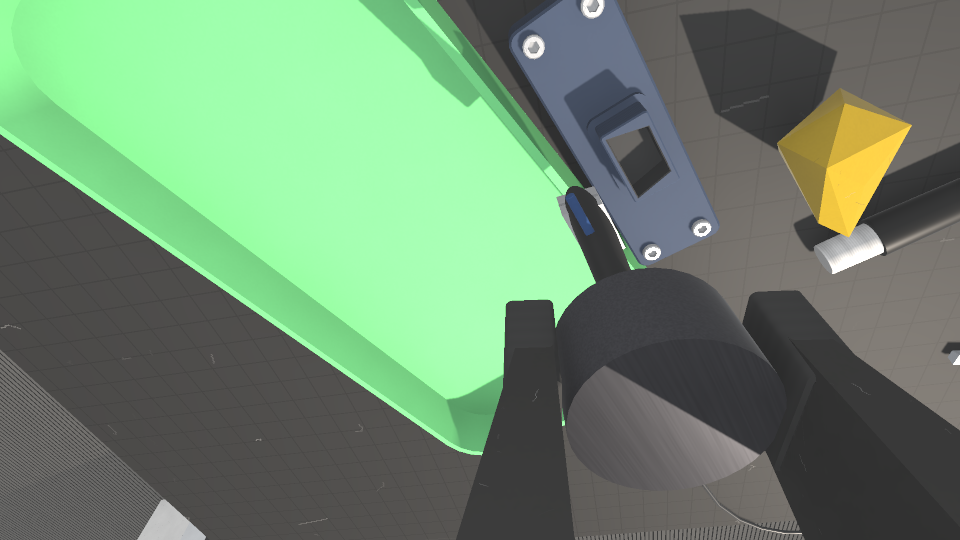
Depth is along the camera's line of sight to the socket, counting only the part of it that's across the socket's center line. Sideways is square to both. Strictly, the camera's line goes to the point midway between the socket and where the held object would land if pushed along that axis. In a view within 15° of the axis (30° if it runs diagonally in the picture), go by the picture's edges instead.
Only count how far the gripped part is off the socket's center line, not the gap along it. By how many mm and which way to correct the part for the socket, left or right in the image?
17.9 mm right

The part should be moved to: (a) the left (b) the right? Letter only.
b

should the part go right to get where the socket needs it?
yes

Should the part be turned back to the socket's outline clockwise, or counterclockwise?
counterclockwise

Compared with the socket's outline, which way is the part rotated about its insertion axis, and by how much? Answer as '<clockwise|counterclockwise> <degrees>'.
clockwise 3.2

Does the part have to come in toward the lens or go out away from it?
in

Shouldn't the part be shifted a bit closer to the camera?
Yes

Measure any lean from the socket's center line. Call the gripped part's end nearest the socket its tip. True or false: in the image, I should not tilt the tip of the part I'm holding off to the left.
True
